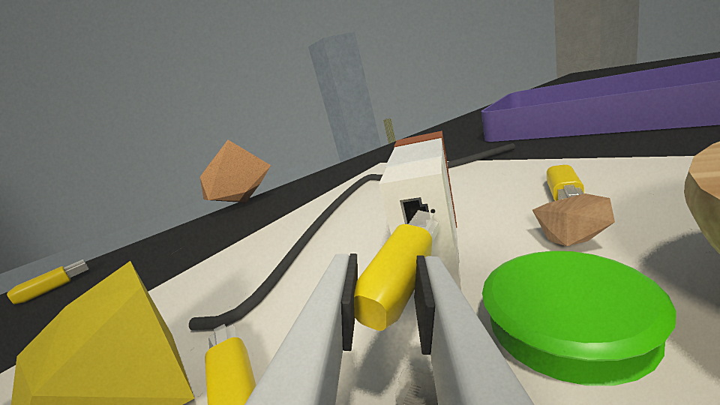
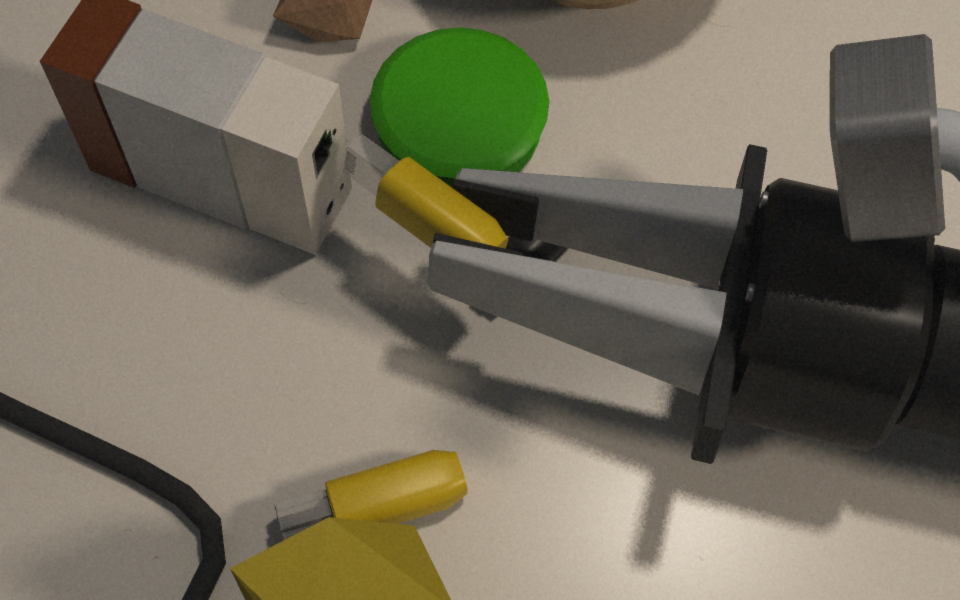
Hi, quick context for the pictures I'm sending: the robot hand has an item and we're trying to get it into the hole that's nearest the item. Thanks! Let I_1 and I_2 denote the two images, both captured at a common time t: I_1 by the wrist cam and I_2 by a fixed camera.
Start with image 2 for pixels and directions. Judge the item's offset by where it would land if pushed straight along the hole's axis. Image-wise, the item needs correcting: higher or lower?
Lower

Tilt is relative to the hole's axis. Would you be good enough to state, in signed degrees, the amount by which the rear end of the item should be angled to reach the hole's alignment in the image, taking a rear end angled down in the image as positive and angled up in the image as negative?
-14.3°

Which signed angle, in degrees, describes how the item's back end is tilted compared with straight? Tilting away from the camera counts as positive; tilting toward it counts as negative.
-6.6°

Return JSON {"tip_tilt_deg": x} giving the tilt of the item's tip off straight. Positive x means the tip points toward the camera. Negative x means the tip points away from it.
{"tip_tilt_deg": -6.6}

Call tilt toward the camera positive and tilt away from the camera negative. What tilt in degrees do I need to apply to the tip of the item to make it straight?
+6.6°

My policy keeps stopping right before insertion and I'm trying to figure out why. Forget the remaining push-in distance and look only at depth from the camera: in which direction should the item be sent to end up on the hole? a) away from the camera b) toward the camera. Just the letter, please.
b

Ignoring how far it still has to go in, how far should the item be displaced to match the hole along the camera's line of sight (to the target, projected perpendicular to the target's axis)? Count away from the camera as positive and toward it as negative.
-4 mm

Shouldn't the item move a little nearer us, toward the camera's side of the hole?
Yes

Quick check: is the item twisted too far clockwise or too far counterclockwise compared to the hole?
clockwise

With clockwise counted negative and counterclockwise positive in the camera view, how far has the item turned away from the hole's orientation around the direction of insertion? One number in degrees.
-13.8°

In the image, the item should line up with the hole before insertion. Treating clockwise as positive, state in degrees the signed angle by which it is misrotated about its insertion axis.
+13.8°
